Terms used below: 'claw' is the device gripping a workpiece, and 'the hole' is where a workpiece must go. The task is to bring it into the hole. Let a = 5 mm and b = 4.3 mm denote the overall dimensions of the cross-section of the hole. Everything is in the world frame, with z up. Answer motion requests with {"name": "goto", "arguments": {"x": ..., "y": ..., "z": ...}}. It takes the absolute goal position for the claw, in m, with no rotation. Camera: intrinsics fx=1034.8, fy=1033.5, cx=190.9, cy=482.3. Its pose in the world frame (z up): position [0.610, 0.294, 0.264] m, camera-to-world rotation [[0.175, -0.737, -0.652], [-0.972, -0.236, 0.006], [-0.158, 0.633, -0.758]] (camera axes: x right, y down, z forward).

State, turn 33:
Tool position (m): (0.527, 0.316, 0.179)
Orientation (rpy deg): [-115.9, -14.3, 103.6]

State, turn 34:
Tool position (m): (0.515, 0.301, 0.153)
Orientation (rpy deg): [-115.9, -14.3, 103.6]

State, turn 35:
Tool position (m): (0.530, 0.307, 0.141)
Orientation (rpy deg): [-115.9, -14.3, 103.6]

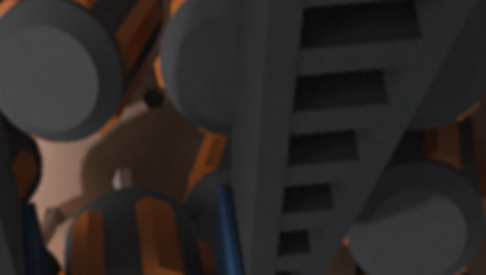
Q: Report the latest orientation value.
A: [-115.9, -14.3, 103.6]
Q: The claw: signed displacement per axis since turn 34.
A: (0.015, 0.006, -0.012)
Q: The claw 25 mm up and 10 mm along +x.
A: {"name": "goto", "arguments": {"x": 0.540, "y": 0.307, "z": 0.166}}
